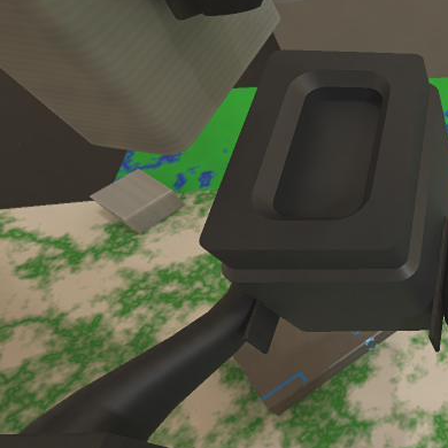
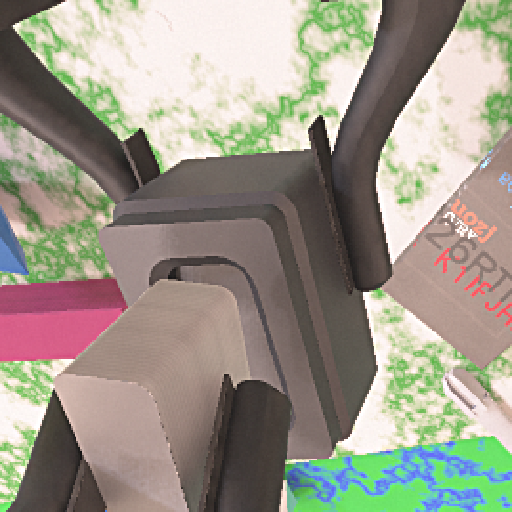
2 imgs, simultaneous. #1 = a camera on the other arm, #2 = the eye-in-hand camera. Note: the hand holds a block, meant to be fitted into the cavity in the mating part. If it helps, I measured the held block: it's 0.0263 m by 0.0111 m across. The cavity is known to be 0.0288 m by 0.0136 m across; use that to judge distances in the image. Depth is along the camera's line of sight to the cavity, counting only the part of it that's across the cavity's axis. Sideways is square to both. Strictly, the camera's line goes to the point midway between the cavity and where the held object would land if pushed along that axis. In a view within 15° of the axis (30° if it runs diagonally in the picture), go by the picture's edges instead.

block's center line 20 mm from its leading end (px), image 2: (144, 461)
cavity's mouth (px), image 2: (226, 355)
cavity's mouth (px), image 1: (326, 137)
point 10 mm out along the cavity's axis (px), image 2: (202, 387)
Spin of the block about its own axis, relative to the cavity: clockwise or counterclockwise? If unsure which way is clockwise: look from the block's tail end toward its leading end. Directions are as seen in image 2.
clockwise
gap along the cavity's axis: 17 mm
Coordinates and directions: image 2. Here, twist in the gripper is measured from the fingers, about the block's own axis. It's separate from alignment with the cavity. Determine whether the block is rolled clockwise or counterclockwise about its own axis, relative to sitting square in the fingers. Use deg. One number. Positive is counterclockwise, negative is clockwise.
0
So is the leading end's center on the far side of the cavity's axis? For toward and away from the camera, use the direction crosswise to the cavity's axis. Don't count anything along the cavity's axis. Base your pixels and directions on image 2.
no
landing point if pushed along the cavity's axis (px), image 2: (255, 316)
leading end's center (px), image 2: (212, 371)
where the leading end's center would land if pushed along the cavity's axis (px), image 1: (271, 168)
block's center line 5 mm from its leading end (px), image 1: (163, 28)
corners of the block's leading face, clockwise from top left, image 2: (149, 277), (234, 286), (265, 450), (195, 441)
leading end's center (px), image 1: (194, 70)
